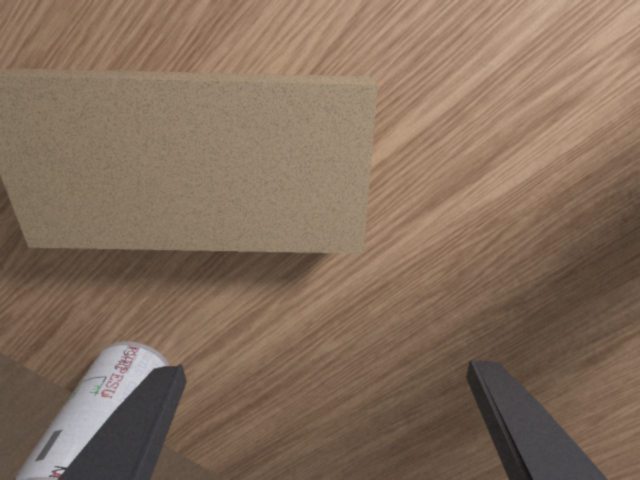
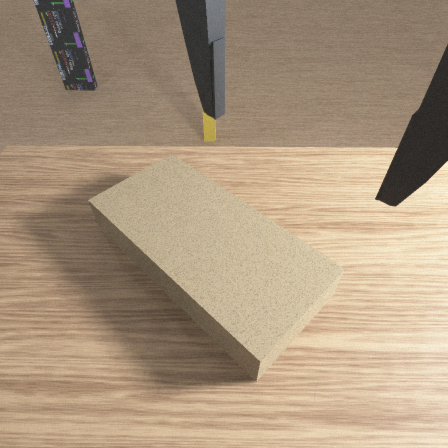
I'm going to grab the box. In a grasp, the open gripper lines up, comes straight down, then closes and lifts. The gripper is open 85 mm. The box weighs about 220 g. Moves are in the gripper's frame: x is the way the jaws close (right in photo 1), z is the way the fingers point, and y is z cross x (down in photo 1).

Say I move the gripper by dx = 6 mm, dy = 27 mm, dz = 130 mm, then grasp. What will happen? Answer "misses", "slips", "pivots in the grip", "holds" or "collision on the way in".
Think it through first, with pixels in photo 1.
Open fingertips: [265, 243] and [401, 240]
Their height above the table: 43 mm
Way in: clear.
Between the pads: nothing. They close 3 mm short of it.
Answer: misses

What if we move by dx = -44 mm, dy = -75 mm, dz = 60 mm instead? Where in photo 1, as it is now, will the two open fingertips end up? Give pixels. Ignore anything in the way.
[71, 84] and [316, 79]

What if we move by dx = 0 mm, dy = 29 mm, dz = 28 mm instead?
[219, 371] and [433, 367]

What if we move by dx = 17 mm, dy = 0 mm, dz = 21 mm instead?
[252, 326] and [497, 322]

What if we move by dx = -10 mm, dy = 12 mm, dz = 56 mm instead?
[205, 295] and [397, 292]

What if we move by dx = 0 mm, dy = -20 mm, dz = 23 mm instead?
[195, 276] and [453, 271]

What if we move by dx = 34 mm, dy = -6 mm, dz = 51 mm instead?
[302, 265] and [511, 261]

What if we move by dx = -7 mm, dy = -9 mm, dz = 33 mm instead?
[189, 284] and [423, 280]
